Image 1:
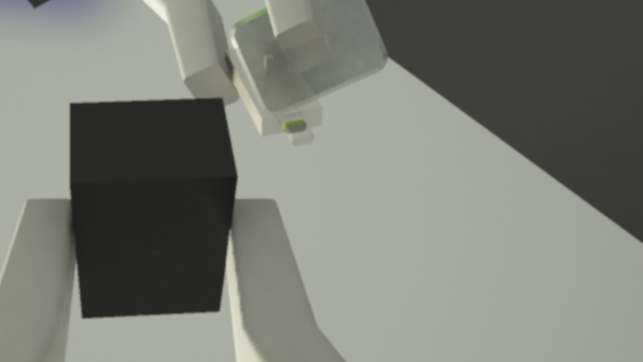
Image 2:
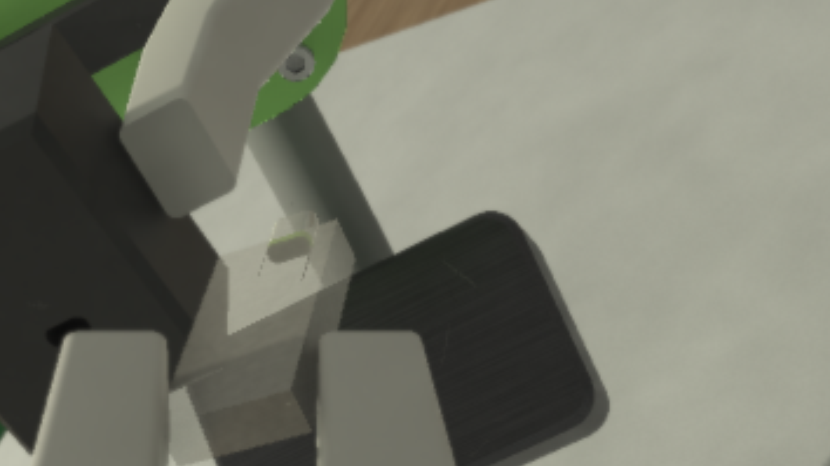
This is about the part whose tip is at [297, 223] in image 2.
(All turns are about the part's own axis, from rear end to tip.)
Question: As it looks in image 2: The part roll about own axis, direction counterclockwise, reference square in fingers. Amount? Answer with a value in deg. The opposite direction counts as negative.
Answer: 24.9
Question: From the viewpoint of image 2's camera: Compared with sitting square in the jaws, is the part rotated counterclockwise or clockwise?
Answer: counterclockwise
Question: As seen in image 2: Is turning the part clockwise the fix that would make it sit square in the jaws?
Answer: yes
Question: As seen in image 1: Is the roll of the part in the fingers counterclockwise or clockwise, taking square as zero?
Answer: clockwise
